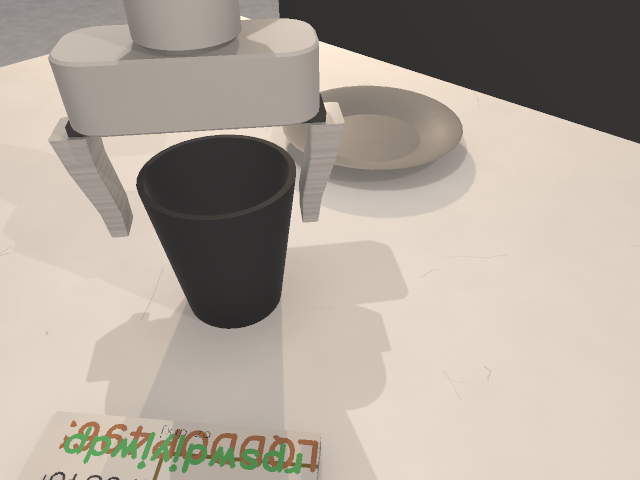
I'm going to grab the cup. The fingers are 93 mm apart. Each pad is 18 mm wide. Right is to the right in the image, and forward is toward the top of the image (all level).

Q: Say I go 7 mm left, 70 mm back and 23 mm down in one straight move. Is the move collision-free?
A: Yes
